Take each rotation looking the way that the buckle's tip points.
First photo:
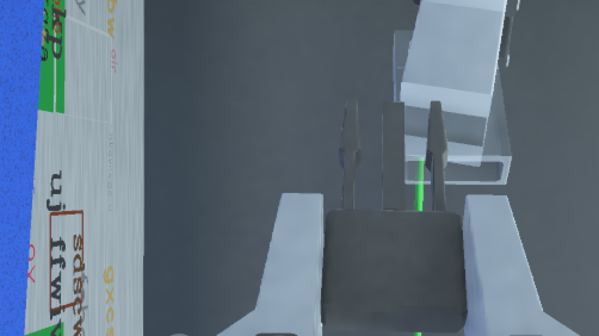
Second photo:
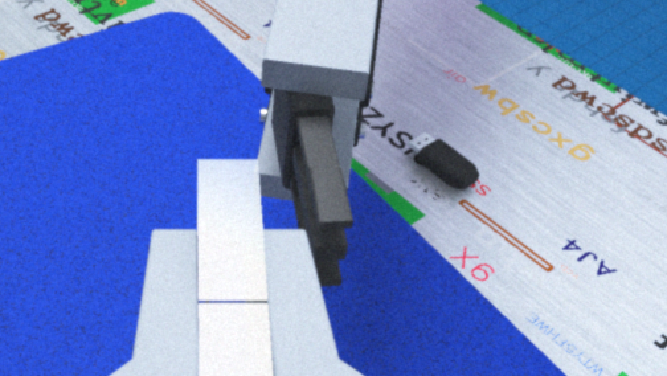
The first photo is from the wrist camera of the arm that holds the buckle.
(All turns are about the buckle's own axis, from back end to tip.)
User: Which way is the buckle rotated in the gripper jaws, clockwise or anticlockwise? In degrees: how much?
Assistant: 0°

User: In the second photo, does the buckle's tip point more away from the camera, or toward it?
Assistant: Toward
